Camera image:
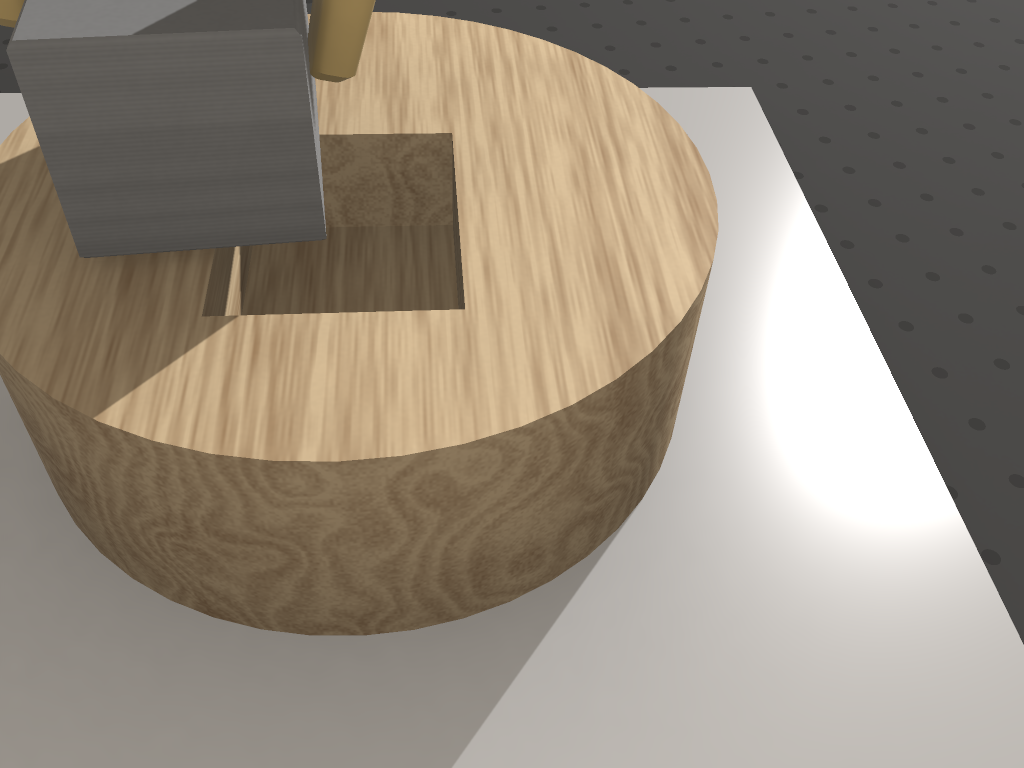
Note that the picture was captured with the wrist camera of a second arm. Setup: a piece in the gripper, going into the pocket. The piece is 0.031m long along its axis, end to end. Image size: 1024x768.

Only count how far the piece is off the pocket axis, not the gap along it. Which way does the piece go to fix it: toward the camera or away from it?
Toward the camera, 13.3 mm.
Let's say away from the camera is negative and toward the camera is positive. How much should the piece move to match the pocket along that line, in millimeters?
+13.3 mm
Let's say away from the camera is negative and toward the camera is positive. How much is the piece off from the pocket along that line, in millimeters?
-13.3 mm
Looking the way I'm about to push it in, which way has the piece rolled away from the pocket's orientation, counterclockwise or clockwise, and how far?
Counterclockwise, 5.1°.
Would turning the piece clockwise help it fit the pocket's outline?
Yes.
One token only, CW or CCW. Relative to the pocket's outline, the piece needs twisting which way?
CW
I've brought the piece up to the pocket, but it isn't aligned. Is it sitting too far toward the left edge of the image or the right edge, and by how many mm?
The left edge, 17.2 mm
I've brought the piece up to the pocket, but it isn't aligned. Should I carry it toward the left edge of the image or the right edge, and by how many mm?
The right edge, 17.2 mm
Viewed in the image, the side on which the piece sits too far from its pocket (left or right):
Left
